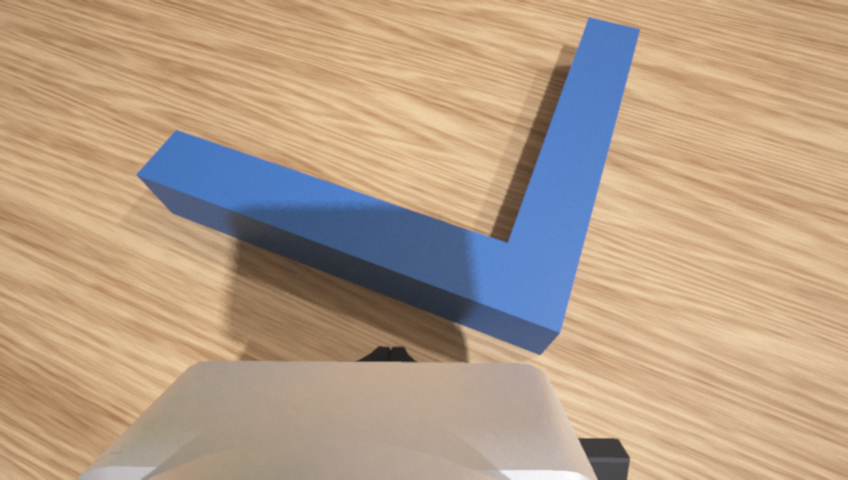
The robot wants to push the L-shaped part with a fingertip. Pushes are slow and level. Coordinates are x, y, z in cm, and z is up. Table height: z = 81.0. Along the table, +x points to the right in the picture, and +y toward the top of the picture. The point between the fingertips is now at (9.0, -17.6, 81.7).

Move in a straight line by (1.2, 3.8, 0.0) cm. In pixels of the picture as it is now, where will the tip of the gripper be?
(431, 240)

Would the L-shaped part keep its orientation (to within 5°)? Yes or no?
Yes
